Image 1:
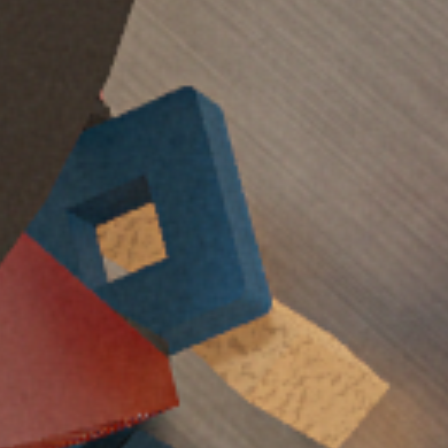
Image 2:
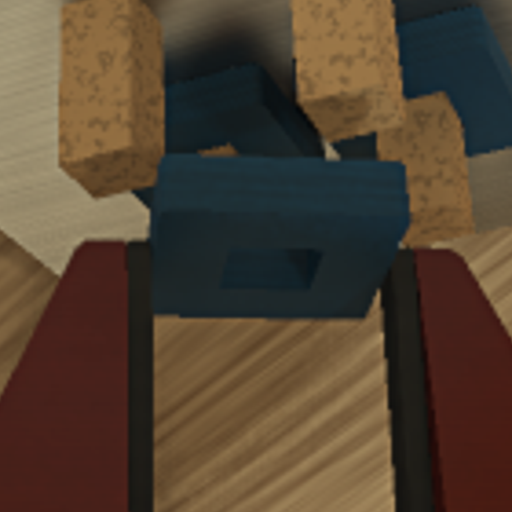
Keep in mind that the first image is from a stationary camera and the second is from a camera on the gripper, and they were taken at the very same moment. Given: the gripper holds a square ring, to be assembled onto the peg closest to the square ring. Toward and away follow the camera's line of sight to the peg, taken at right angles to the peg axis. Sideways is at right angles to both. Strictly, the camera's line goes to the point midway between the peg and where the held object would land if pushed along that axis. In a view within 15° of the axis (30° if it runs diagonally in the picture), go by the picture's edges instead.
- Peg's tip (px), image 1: (245, 340)
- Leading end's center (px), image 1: (145, 251)
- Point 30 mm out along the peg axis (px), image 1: (47, 221)
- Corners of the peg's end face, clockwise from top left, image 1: (245, 281), (300, 332), (244, 399), (190, 347)
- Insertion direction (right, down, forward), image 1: [0.51, 0.30, 0.81]
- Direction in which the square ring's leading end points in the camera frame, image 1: [0.51, 0.30, 0.81]
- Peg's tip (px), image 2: (353, 113)
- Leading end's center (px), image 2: (267, 214)
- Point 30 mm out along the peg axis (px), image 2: (382, 498)
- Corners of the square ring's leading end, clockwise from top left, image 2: (159, 151), (407, 158), (360, 268), (142, 263)
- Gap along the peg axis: 7 mm
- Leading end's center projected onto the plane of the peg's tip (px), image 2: (263, 131)
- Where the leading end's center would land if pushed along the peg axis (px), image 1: (189, 278)

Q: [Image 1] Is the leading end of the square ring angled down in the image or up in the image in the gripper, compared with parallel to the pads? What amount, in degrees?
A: 0.0°

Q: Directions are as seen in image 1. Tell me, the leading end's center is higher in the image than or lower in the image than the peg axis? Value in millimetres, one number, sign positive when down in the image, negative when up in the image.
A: -2

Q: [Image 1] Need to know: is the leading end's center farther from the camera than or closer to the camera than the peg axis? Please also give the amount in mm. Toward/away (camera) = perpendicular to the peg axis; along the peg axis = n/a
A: 7 mm farther

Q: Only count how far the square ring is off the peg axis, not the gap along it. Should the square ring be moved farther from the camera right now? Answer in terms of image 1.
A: No

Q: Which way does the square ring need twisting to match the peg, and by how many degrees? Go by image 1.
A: Counterclockwise, 29.9°

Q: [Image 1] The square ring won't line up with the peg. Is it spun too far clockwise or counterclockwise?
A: It's spun 29.9° too far clockwise.
